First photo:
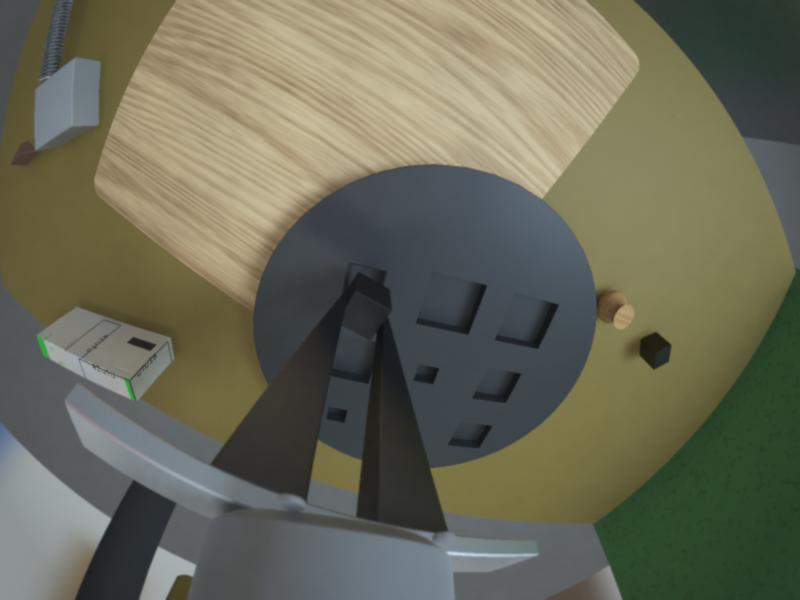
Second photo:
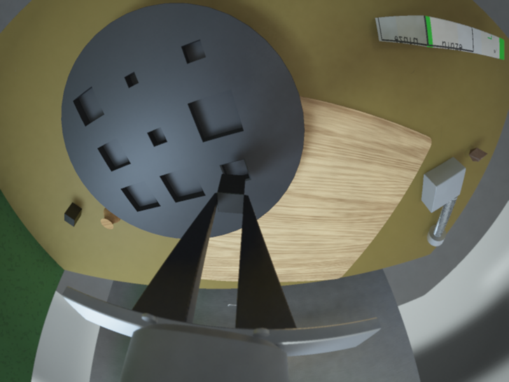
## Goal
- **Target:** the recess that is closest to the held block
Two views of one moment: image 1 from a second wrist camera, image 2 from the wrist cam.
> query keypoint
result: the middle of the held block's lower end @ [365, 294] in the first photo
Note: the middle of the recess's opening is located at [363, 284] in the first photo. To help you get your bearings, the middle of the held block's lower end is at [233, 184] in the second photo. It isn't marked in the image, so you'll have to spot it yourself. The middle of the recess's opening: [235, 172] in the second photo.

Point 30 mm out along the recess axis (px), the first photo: [358, 308]
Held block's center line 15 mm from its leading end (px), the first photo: [363, 308]
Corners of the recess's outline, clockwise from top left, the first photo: [349, 264], [384, 272], [377, 304], [343, 296]
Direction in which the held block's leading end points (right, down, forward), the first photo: [-0.06, -0.44, 0.89]
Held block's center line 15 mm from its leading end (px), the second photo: [231, 196]
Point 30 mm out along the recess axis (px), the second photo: [234, 195]
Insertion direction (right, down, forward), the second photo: [-0.05, -0.63, 0.78]
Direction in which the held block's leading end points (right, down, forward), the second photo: [0.01, -0.62, 0.79]
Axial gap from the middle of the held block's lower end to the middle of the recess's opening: 15 mm
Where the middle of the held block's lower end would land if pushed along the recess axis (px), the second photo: [233, 173]
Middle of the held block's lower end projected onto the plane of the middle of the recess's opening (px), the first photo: [367, 284]
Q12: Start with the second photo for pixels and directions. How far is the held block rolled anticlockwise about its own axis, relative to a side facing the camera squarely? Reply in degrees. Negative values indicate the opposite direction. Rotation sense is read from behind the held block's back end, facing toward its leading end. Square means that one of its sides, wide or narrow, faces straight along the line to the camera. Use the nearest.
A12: 6
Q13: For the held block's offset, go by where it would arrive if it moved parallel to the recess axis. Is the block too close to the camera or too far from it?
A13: Too far
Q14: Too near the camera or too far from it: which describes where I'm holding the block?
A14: Too far from it.
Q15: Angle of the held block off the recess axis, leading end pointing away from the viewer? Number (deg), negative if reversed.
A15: 0
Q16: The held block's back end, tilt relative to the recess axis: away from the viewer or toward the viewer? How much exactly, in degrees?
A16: 0 deg
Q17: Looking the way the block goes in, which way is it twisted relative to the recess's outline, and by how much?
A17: Clockwise, 19°
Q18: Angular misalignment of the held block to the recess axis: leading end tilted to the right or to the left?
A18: Right
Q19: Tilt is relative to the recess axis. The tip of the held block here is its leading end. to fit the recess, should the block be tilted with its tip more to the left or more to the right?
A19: left
